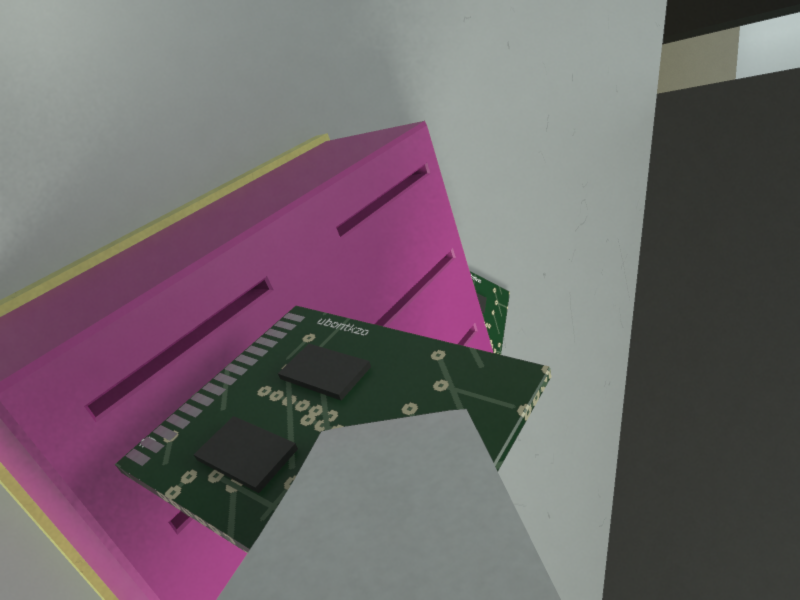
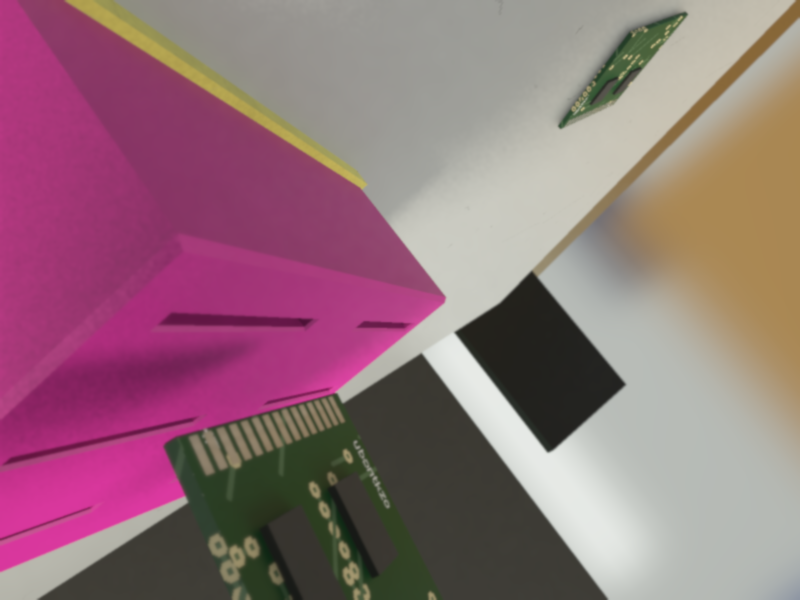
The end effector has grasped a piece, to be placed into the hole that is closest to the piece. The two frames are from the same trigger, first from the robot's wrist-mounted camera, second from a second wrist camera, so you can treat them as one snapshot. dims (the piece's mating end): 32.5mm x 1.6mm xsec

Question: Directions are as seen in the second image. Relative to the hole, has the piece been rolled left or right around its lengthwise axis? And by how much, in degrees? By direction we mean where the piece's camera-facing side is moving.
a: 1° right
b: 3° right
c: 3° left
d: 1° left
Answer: c
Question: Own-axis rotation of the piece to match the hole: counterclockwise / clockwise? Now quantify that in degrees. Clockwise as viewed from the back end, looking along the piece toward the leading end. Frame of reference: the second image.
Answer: clockwise, 3°
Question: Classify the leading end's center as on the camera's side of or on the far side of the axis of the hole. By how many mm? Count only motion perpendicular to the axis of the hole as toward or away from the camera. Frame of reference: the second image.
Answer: camera's side, 2.3 mm
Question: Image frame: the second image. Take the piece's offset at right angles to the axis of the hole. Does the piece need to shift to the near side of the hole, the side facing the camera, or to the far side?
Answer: far
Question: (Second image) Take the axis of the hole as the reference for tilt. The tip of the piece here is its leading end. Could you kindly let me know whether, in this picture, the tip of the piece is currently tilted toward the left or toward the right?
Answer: The tip is tilted toward the right.
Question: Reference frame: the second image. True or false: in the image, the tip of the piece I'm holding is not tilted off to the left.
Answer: True
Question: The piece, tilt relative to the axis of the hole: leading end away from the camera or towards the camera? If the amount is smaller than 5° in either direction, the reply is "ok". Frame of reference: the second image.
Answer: ok
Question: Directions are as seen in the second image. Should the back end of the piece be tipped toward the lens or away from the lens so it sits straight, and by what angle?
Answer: Toward the lens, 4°
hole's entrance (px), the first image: [192, 340]
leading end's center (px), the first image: [218, 378]
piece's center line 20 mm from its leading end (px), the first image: [326, 419]
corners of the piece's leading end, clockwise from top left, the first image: [113, 463], [294, 305], [298, 313], [120, 472]
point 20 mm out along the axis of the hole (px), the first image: [276, 353]
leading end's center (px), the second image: [268, 412]
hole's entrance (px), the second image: [252, 324]
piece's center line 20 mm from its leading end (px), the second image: [354, 588]
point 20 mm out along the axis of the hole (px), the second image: [353, 468]
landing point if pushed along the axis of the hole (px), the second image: [218, 338]
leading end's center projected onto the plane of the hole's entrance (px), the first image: [180, 369]
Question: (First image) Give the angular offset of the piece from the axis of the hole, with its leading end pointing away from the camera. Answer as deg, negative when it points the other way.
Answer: -6
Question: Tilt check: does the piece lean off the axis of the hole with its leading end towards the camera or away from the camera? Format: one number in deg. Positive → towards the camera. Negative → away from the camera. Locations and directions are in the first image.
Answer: 6
